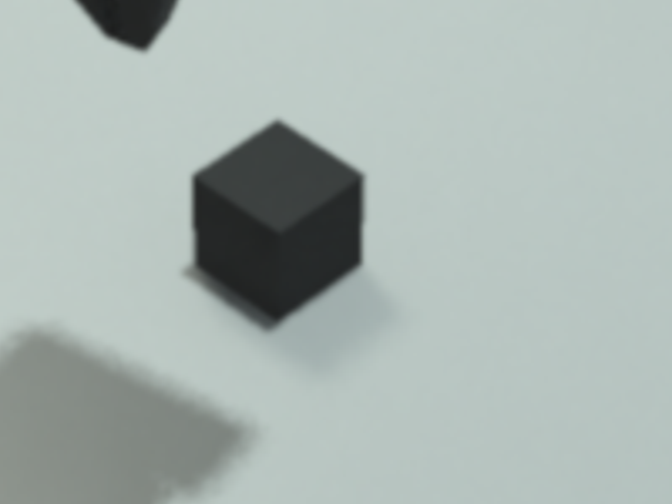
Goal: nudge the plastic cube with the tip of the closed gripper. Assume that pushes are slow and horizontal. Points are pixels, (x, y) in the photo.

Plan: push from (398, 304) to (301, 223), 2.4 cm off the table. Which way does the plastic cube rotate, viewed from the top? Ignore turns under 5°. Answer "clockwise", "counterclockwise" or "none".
none
